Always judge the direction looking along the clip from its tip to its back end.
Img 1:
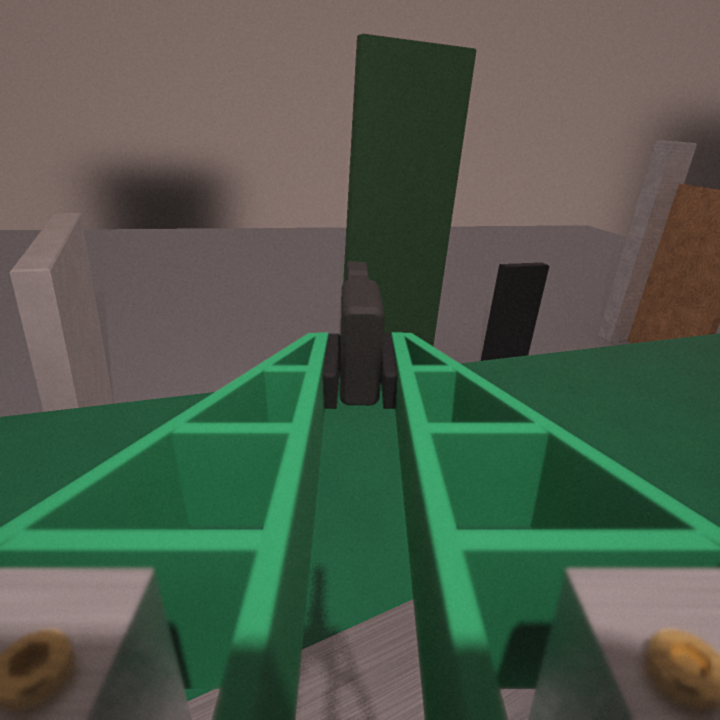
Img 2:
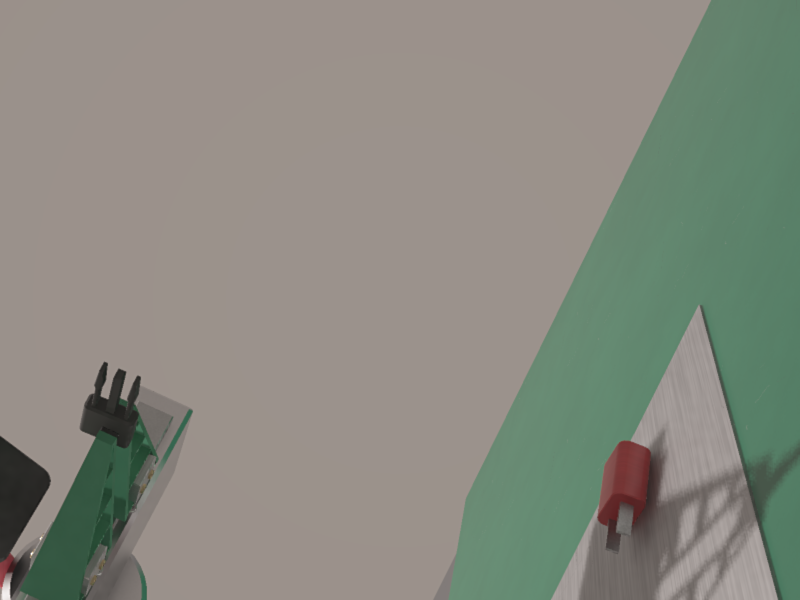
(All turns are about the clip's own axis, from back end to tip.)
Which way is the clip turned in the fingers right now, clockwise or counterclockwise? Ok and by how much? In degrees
Counterclockwise, 2°
